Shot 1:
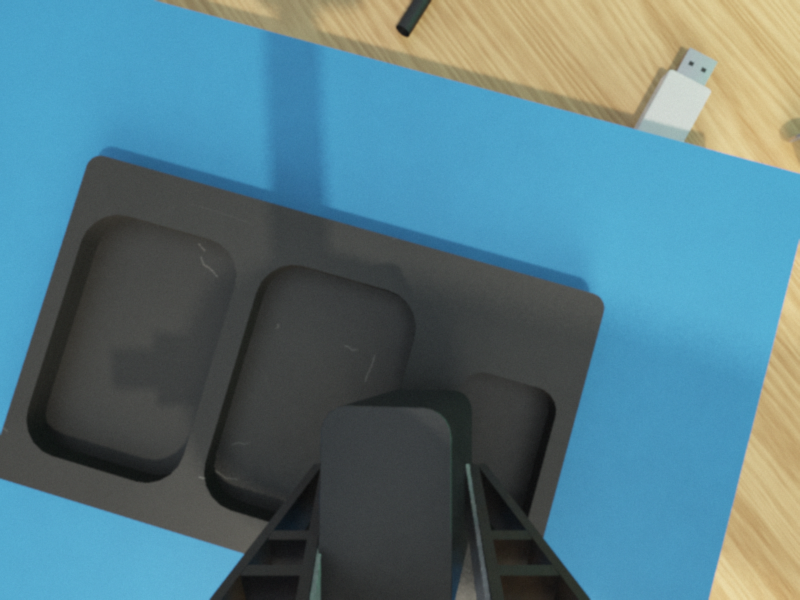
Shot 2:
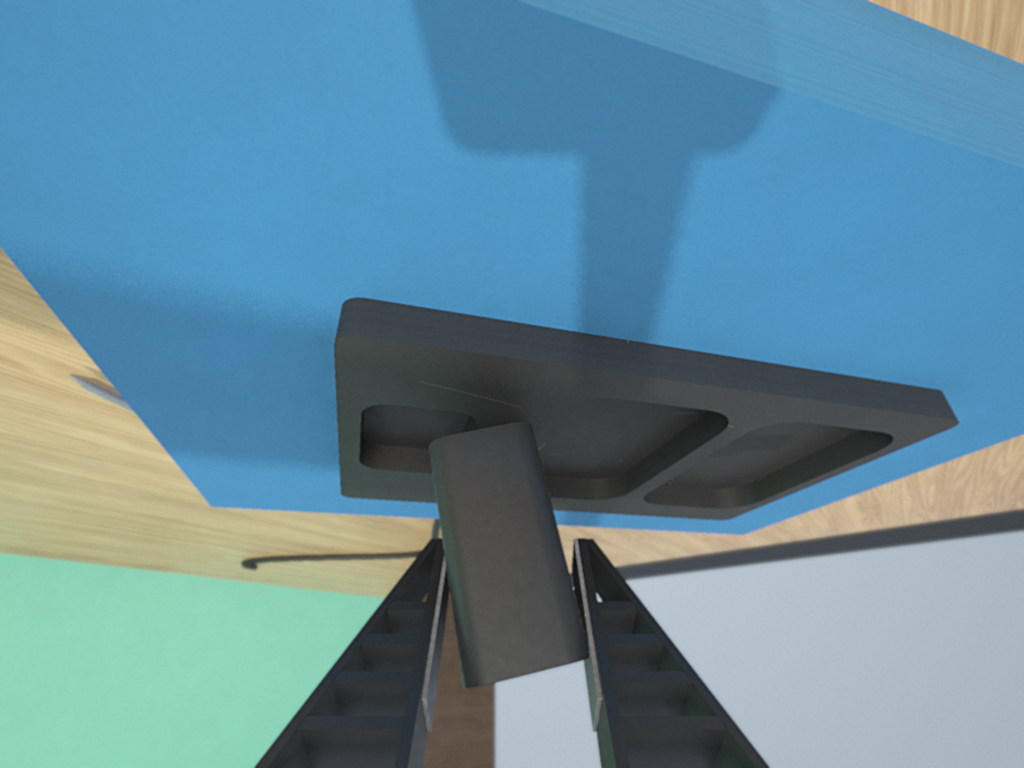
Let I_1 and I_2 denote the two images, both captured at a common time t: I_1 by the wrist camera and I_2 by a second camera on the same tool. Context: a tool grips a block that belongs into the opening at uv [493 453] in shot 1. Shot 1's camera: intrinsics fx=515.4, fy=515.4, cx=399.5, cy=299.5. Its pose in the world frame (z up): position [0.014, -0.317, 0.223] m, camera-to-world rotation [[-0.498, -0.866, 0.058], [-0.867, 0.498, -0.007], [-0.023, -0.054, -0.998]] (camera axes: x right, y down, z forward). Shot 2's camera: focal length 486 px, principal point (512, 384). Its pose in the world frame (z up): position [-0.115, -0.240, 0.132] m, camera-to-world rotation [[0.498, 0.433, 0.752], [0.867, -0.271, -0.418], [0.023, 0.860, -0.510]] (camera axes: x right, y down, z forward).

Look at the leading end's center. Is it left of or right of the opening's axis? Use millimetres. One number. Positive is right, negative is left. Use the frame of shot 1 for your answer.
-18
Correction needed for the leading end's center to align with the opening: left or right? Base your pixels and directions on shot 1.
right
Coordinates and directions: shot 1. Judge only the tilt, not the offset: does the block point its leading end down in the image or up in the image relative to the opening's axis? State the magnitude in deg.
down, 3.0°
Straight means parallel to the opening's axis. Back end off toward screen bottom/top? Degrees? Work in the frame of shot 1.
Toward screen top, 3.0°
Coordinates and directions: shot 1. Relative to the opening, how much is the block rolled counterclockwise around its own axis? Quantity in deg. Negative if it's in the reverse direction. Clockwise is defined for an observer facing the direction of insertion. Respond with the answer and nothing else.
+16.1
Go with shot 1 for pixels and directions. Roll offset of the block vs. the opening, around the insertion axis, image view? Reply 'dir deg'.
ccw 16.1
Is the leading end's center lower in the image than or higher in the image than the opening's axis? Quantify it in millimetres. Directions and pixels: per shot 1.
lower, 1 mm
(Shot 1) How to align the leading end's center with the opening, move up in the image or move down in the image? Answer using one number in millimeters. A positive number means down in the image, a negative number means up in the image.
-1
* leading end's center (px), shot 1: (426, 462)
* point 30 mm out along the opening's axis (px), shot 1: (515, 487)
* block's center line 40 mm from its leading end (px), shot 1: (392, 505)
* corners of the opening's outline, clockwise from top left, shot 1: (465, 366), (561, 394), (521, 542), (425, 513)
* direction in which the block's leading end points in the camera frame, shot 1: [0.21, 0.11, 0.97]
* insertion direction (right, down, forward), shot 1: [0.02, 0.05, 1.00]
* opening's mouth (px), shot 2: (414, 444)
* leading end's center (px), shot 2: (484, 457)
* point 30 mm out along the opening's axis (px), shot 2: (403, 566)
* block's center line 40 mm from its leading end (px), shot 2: (518, 631)
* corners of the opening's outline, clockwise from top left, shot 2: (361, 401), (482, 414), (451, 475), (358, 468)
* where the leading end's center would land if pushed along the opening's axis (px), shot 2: (484, 440)
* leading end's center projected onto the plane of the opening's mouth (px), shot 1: (426, 458)
